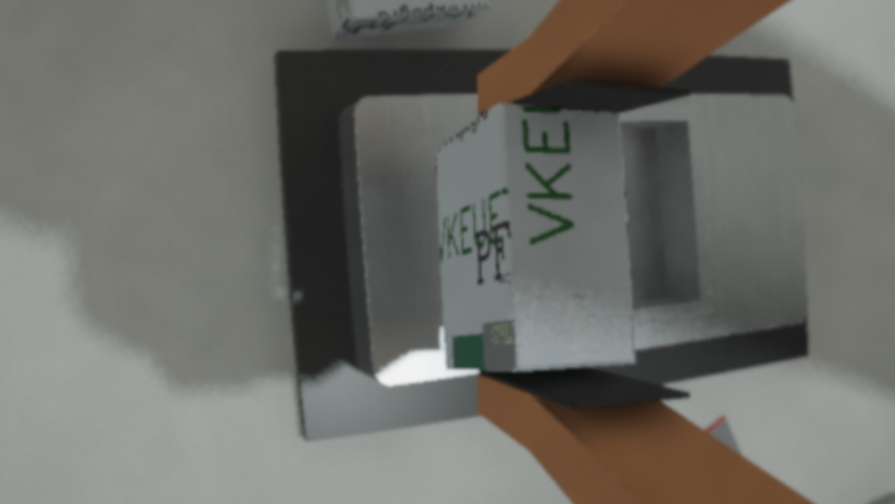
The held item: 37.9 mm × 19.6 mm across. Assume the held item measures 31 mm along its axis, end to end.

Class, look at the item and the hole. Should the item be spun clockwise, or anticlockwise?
anticlockwise
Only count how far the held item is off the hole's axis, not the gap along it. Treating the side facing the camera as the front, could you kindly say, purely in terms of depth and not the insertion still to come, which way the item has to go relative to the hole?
Toward the back
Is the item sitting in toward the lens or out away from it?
in
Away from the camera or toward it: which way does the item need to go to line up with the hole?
away
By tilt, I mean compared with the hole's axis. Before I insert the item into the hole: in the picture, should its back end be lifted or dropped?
Dropped
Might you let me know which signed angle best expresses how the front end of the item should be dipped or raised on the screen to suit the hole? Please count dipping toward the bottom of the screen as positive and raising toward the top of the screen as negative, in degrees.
-7°
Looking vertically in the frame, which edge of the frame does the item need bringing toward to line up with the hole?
The top edge
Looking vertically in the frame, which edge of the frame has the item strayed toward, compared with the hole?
The bottom edge
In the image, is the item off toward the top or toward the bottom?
Bottom
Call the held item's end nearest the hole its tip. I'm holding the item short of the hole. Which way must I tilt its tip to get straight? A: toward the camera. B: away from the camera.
A
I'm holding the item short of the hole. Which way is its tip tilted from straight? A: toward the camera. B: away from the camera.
B
